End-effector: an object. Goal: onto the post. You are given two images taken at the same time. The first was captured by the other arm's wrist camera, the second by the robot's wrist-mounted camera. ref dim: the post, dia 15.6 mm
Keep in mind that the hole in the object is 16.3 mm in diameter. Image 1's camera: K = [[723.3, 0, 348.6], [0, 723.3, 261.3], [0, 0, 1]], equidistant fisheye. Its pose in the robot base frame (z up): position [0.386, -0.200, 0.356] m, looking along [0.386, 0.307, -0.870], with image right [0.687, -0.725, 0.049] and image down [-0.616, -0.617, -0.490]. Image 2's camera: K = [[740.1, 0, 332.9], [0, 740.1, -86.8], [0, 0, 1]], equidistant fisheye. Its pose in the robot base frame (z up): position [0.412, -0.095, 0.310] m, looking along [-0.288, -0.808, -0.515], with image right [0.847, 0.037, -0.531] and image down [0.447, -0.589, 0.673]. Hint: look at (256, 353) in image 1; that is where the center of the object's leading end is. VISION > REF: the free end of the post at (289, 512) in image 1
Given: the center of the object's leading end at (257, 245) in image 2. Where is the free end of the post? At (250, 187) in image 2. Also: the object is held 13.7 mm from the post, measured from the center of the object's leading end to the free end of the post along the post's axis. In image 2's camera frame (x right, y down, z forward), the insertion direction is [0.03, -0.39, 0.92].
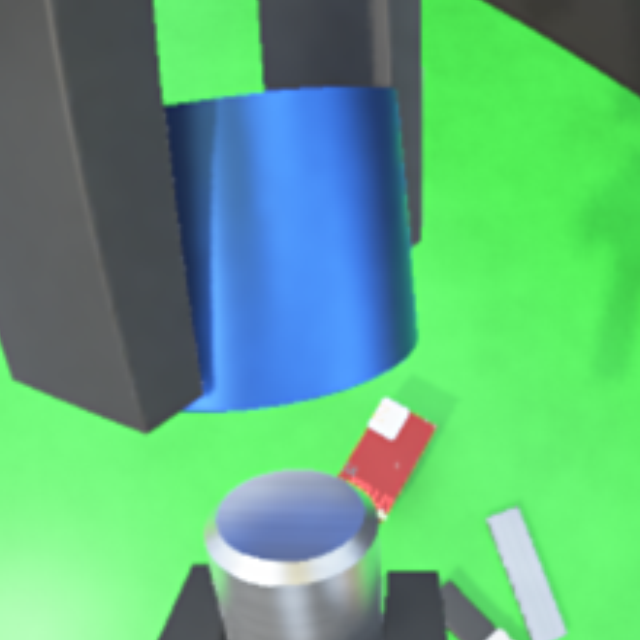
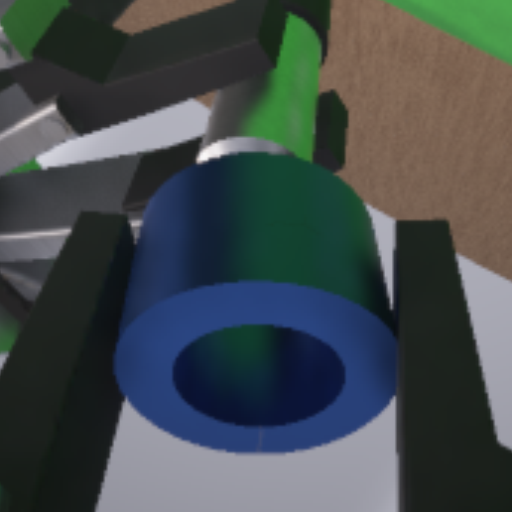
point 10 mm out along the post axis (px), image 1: (278, 417)
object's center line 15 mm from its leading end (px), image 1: (234, 174)
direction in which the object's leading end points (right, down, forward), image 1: [0.10, 0.98, 0.17]
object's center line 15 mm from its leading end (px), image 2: (258, 340)
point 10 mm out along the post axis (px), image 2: (241, 242)
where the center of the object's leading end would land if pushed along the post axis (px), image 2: (269, 167)
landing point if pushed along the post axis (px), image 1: (273, 484)
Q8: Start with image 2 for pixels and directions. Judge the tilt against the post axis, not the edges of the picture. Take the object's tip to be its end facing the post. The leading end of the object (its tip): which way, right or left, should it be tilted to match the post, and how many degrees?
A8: Right, 6°
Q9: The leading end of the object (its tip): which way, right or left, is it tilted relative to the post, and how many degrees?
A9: Left, 6°
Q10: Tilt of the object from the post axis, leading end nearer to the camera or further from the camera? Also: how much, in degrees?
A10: 9° further
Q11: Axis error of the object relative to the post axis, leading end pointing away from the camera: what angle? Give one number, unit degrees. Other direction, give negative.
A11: 9
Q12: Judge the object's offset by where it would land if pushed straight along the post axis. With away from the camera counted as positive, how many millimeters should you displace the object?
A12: 4.1 mm
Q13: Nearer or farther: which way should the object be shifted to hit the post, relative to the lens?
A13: Farther
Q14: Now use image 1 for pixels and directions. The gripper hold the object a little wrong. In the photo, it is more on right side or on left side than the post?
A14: Left side
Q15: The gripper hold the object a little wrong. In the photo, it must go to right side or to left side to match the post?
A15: Right side
